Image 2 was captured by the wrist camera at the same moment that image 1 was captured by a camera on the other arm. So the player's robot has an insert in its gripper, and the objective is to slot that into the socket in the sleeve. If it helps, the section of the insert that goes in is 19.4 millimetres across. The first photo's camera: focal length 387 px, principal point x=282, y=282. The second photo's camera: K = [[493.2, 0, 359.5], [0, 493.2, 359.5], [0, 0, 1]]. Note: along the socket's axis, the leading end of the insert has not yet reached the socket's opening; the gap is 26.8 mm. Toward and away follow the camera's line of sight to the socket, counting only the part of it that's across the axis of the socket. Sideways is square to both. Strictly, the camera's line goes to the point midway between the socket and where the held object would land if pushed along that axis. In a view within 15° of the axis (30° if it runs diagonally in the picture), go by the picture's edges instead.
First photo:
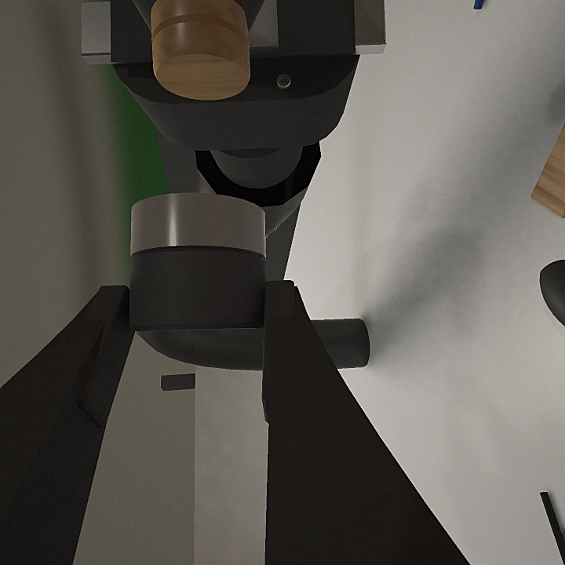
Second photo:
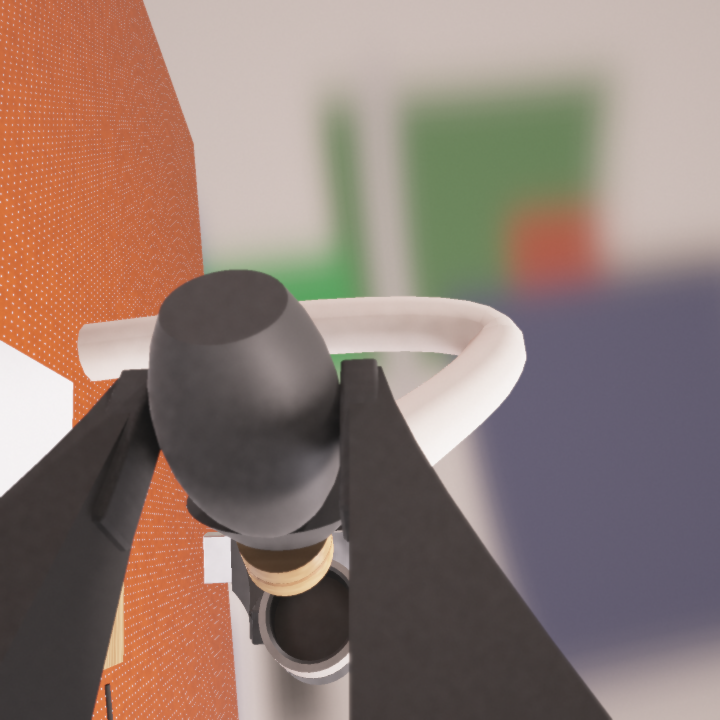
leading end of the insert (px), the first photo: x=203, y=79
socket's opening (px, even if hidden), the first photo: x=200, y=215
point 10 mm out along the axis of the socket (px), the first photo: x=200, y=170
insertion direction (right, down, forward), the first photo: [0.03, 0.99, -0.12]
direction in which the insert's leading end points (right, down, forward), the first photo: [0.04, 1.00, 0.02]
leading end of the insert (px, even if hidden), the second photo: x=290, y=552
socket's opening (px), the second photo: x=311, y=610
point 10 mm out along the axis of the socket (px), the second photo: x=306, y=600
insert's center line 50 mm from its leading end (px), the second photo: x=249, y=399
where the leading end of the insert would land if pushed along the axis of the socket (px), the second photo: x=305, y=586
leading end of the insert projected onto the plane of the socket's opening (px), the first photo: x=203, y=206
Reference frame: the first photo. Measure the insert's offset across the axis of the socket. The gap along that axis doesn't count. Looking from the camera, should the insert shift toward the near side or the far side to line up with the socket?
Far side
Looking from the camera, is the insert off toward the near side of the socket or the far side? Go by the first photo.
Near side
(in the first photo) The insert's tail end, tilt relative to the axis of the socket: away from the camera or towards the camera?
towards
